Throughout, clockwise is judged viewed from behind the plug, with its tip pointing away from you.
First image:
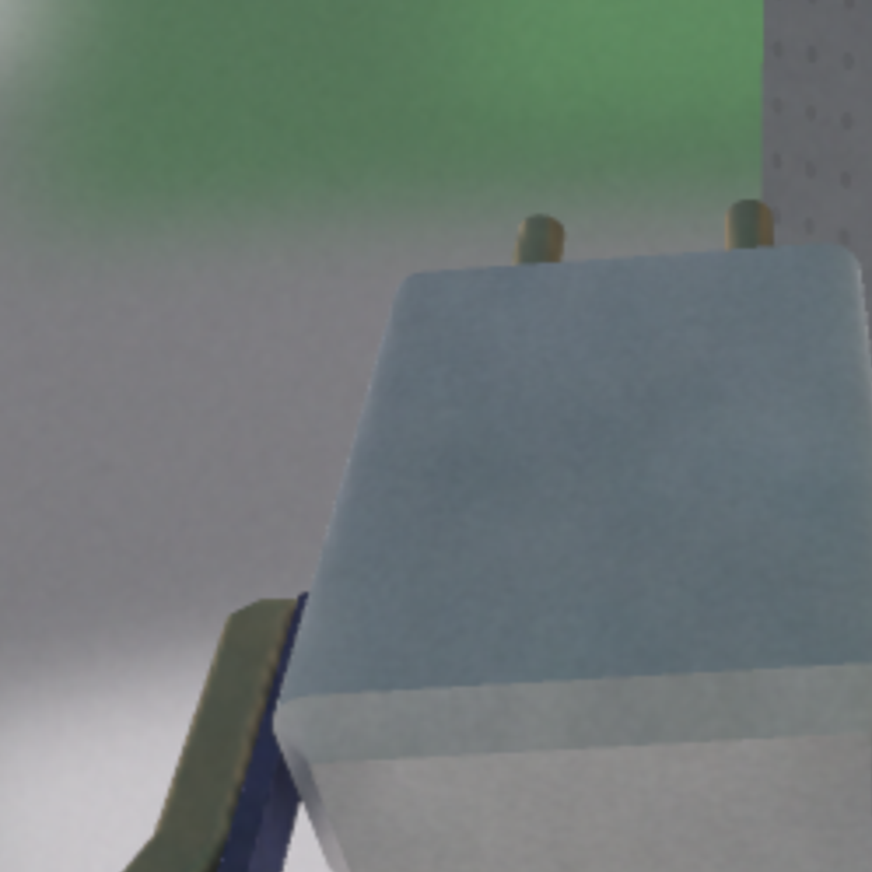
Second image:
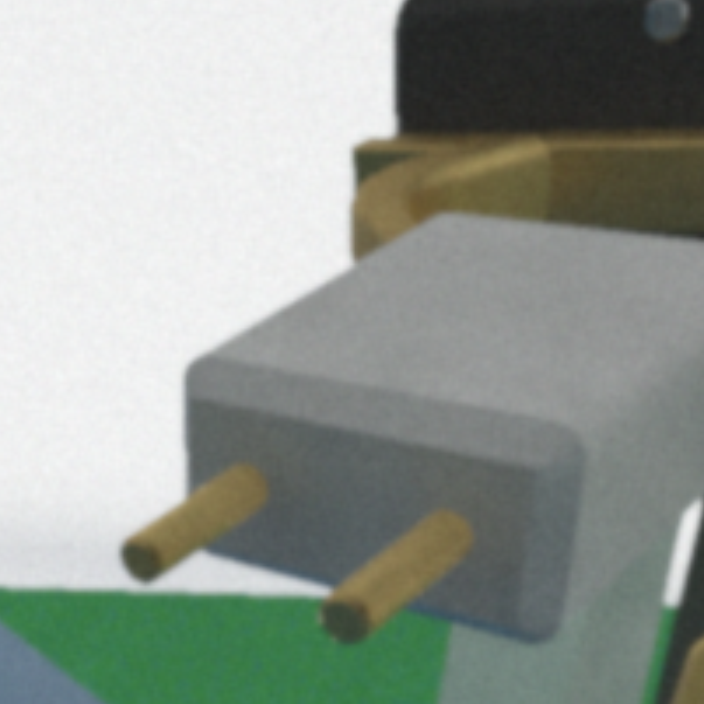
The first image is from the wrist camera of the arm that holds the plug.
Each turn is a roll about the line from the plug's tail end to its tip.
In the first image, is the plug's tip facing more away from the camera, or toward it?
away

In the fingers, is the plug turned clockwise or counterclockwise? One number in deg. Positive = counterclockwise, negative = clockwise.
+5.0
